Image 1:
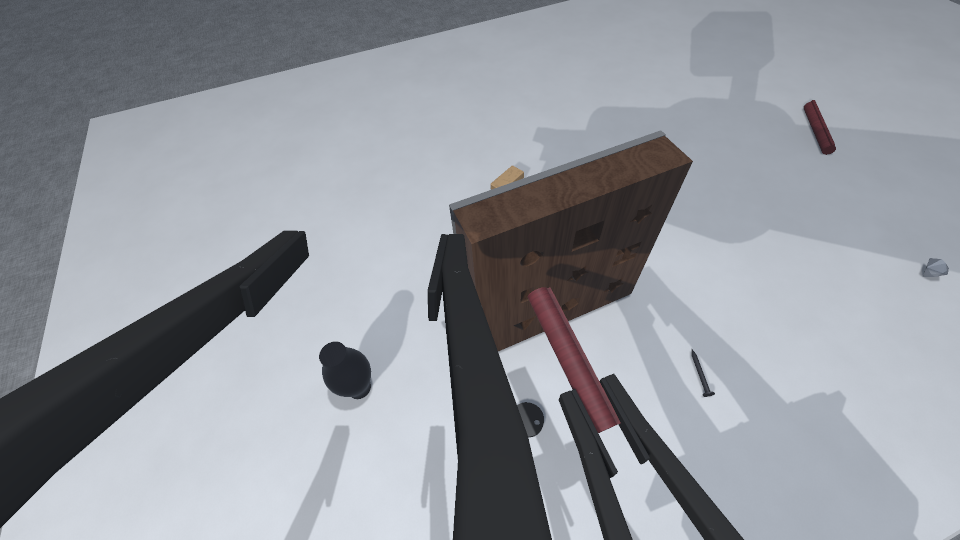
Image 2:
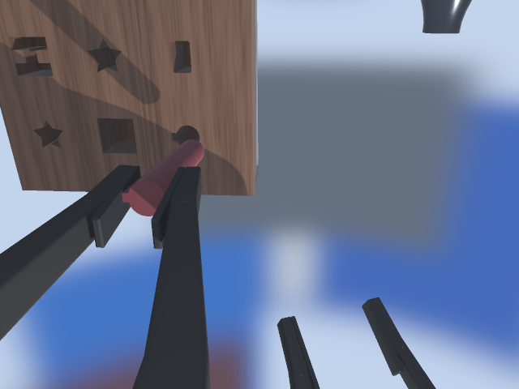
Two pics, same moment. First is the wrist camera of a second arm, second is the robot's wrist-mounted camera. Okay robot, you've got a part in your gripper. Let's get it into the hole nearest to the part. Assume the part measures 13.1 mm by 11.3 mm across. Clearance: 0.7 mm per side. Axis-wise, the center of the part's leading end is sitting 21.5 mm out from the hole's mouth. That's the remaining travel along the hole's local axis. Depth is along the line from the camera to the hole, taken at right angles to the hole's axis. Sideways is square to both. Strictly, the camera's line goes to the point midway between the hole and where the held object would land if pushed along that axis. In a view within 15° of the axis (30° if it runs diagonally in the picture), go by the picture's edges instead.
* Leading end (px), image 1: (537, 293)
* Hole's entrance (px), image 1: (530, 258)
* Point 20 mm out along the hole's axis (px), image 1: (547, 286)
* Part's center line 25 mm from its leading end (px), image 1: (558, 335)
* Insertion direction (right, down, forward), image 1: [-0.40, -0.74, 0.55]
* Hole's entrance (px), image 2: (187, 137)
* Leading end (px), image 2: (192, 151)
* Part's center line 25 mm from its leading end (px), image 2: (180, 163)
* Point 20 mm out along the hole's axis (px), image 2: (178, 149)
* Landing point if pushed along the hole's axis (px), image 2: (201, 138)
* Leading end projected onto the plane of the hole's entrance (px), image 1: (518, 263)
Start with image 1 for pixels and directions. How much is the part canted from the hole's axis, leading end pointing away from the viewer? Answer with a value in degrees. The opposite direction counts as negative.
-6
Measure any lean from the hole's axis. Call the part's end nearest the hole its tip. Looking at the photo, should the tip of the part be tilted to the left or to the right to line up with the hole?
To the left.
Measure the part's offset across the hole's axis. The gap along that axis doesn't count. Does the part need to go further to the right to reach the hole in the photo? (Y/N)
Y
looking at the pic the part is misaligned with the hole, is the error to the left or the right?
to the left
